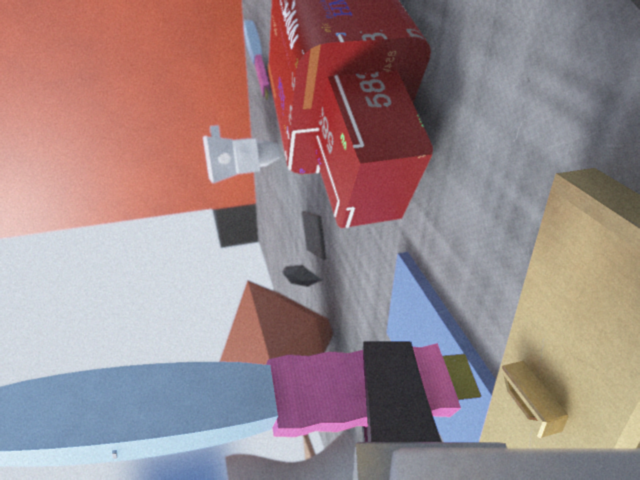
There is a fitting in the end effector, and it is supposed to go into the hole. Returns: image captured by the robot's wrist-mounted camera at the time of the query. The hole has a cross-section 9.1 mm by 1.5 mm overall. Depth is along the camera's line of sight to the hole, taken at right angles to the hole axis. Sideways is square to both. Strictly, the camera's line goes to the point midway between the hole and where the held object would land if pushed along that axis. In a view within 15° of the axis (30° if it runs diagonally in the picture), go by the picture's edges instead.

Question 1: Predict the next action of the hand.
Tilt the fitting's rear end 5.9° toward the bottom of the picture and 7.6° to the far side, pivoting on its leading end. Twist it 19.9° counterclockwise, as seen from its rear end. Move the fitting 5.8 mm toward the bottom of the picture and 4.7 mm to the far side. Then guide it straight in.
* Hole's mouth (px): (518, 400)
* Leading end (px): (472, 376)
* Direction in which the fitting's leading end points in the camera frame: [0.95, -0.01, 0.31]
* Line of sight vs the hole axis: 60.1°
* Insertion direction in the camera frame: [0.96, -0.15, 0.23]
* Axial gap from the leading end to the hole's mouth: 9.5 mm
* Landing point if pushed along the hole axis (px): (520, 364)
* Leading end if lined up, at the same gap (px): (471, 412)
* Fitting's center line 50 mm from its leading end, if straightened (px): (172, 448)
